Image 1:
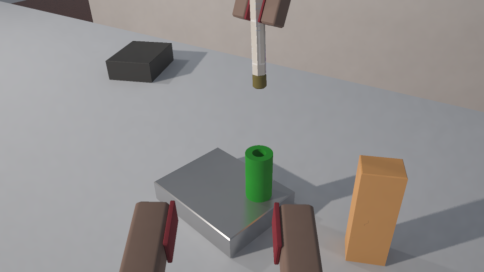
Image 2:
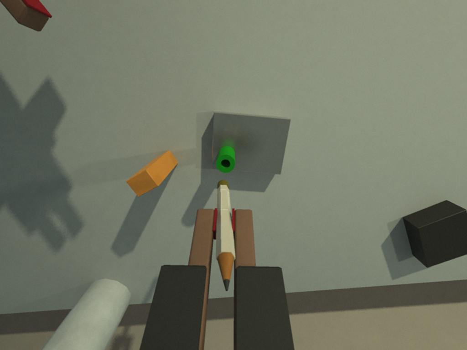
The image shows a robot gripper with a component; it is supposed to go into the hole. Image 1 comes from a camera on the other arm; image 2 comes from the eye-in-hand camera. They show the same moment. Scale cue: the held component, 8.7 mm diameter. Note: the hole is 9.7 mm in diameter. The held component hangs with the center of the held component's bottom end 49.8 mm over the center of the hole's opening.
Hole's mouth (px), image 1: (259, 152)
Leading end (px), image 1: (259, 87)
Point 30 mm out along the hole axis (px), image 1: (259, 115)
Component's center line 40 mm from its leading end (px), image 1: (257, 22)
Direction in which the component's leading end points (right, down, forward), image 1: [0.05, 0.88, 0.48]
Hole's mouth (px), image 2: (225, 163)
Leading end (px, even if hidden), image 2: (223, 184)
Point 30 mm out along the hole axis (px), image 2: (224, 174)
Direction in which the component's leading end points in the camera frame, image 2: [-0.06, -0.40, 0.92]
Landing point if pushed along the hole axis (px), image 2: (225, 163)
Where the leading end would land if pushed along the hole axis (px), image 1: (259, 152)

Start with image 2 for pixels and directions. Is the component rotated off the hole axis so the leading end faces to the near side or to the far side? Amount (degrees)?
Near side, 1°

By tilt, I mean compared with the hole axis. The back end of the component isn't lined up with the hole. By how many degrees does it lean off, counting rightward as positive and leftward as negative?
+4°

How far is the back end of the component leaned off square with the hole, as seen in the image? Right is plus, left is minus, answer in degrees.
4°

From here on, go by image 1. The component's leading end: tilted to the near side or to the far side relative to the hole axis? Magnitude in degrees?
Near side, 4°

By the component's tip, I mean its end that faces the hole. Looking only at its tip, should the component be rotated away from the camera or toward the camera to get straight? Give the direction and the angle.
Away from the camera, 4°

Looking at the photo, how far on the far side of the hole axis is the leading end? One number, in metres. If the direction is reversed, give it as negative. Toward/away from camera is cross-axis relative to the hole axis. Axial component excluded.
0.000
